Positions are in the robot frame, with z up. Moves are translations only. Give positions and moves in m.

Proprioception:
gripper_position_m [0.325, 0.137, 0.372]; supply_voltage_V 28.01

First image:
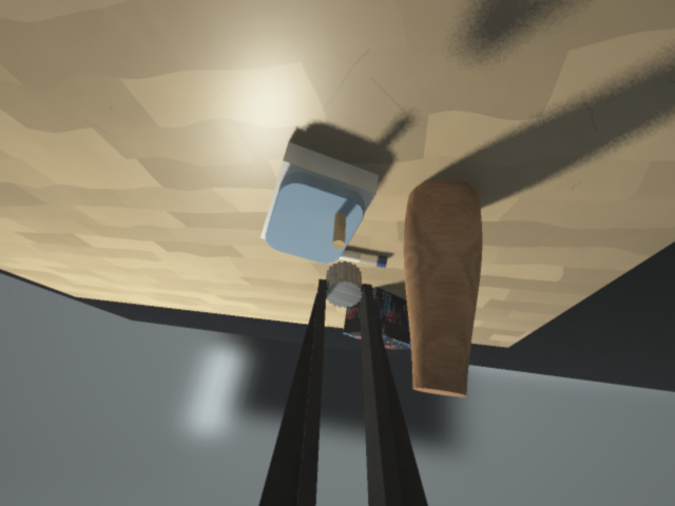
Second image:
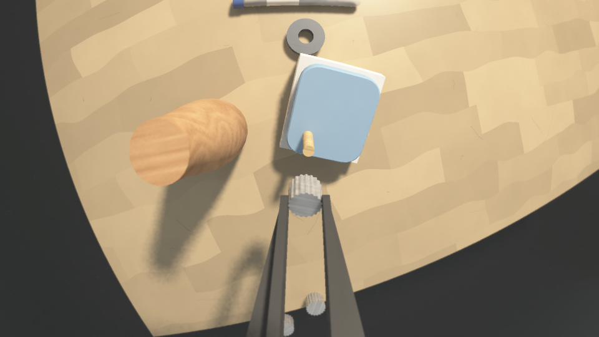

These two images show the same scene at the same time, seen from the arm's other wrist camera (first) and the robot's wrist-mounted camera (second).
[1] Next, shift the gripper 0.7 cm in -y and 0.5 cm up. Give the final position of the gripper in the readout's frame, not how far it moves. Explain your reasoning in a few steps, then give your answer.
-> Now at [0.325, 0.137, 0.372]
Move by [0.000, -0.007, 0.005]
x: 0.325 + 0.000 = 0.325
y: 0.137 - 0.007 = 0.130
z: 0.372 + 0.005 = 0.377
So: [0.325, 0.130, 0.377]
